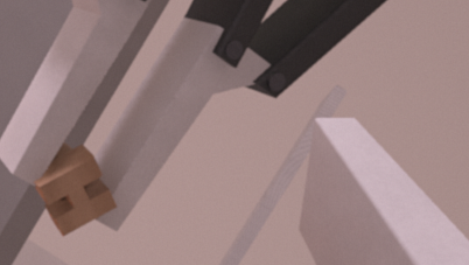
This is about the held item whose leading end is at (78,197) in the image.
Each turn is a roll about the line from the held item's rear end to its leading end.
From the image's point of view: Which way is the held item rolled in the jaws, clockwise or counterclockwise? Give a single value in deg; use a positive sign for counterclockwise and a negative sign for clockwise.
-32
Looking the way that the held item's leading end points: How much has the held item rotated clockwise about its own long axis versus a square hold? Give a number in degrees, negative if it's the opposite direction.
-32
